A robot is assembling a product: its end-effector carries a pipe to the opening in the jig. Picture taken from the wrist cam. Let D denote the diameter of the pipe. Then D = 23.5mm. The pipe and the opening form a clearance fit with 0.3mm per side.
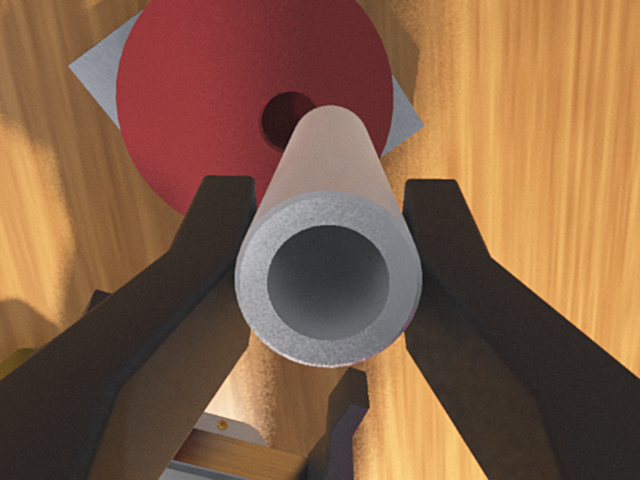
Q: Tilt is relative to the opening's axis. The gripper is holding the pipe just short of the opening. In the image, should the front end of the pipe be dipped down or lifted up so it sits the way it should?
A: up
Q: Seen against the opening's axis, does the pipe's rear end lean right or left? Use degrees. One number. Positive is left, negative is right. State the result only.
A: 9
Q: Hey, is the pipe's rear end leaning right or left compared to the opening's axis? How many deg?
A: Left, 9 degrees
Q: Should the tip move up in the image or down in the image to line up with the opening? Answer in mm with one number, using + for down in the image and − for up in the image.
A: 3
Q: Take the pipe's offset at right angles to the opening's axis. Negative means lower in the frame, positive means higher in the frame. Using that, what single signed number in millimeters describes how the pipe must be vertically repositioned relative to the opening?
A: -3 mm
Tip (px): [330, 144]
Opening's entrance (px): [291, 121]
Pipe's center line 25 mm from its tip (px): [330, 157]
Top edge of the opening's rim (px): [290, 91]
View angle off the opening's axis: 9 degrees
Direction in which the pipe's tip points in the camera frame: [0.02, -0.27, 0.96]
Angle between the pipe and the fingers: 21 degrees
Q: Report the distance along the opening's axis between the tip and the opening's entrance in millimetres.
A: Hard to tell from nearly end-on: probably 55 to 84 mm. A side view would settle it.
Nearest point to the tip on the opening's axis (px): [314, 153]
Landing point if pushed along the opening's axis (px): [302, 115]
